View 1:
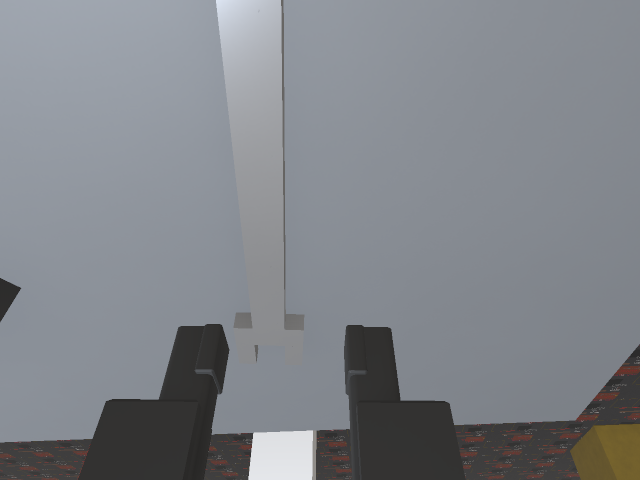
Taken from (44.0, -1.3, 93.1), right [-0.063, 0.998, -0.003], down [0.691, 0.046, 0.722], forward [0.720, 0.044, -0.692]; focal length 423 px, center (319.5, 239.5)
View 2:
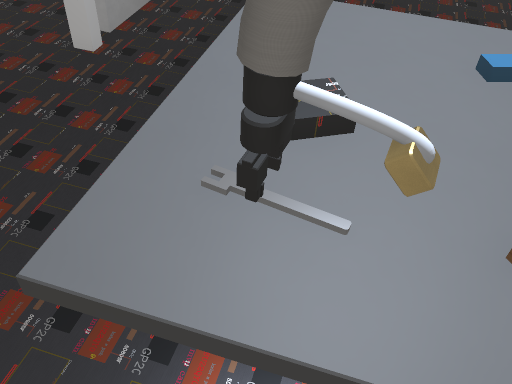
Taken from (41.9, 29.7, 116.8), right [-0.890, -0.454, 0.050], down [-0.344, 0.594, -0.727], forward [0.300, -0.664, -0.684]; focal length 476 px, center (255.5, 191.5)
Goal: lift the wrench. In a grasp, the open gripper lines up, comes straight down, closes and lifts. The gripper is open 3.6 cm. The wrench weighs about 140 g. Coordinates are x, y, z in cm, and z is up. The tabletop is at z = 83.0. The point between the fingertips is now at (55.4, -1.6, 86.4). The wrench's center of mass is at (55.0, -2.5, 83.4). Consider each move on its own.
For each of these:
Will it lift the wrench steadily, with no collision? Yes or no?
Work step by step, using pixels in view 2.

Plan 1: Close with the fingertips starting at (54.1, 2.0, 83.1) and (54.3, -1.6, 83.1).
Open fingertips: (256, 232) and (271, 208)
Their height above the table: 0.1 cm
Way in: a finger hits the wrench at (279, 204).
Answer: No

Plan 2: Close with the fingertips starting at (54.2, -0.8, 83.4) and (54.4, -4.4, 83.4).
Open fingertips: (268, 211) and (282, 189)
Their height above the table: 0.4 cm
Way in: clear.
The fingers overlap it by 0.4 cm from their tips.
Width at the pads: 1.2 cm
Once gripped, the pads press on it head-on.
Weight: about 140 g
Center of mass: (268, 198), 0.7 cm horizontally from the middle of where it's gripped
The pads can hold that.
Answer: Yes

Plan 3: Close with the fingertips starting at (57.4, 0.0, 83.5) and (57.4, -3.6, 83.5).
Open fingertips: (236, 204) and (252, 183)
Their height above the table: 0.5 cm
Way in: clear.
The fingers overlap it by 0.3 cm from their tips.
Width at the pads: 1.3 cm
Once gripped, the pads press on it head-on.
Weight: about 140 g
Center of mass: (268, 198), 2.4 cm horizontally from the middle of where it's gripped
The pads can hold that.
Answer: Yes

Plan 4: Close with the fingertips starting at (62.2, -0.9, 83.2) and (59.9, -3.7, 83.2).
Open fingertips: (200, 184) and (232, 176)
Their height above the table: 0.2 cm
Way in: a finger hits the wrench at (232, 171).
Answer: No

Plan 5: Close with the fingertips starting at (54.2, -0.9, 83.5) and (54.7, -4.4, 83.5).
Open fingertips: (268, 210) and (280, 187)
Their height above the table: 0.5 cm
Way in: clear.
The fingers overlap it by 0.3 cm from their tips.
Width at the pads: 1.4 cm
Once gripped, the pads press on it head-on.
Weight: about 140 g
Center of mass: (268, 198), 0.6 cm horizontally from the middle of where it's gripped
The pads can hold that.
Answer: Yes
